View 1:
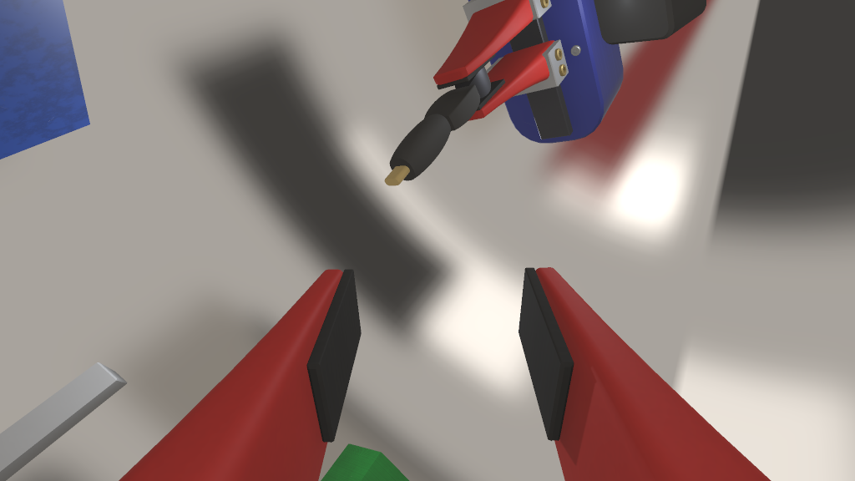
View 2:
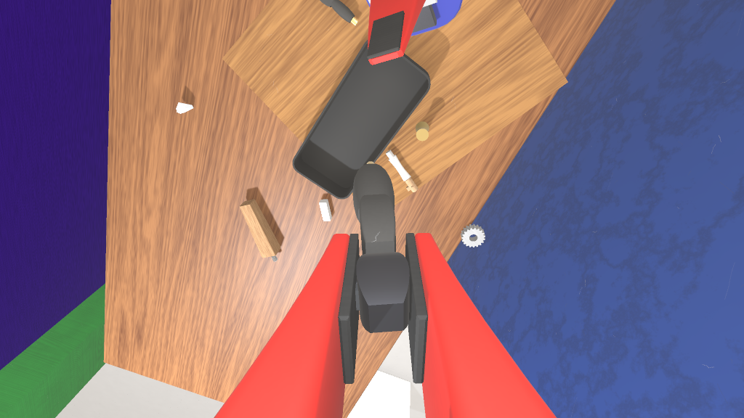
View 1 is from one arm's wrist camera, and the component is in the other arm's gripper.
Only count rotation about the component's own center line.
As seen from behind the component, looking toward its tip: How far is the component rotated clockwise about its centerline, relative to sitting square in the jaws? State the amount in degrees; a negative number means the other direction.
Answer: -1
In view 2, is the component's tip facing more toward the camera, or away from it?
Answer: away
